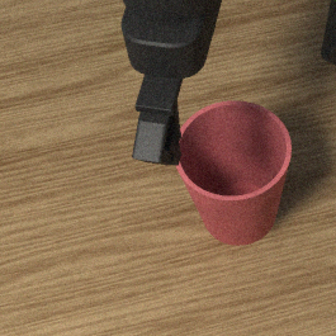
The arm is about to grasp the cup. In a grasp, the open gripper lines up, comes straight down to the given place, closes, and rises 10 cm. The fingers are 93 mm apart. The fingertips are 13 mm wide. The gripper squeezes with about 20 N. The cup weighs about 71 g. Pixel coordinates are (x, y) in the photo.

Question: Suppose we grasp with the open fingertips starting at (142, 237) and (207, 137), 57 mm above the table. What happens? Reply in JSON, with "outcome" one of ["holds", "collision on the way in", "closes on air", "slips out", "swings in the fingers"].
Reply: {"outcome": "collision on the way in"}
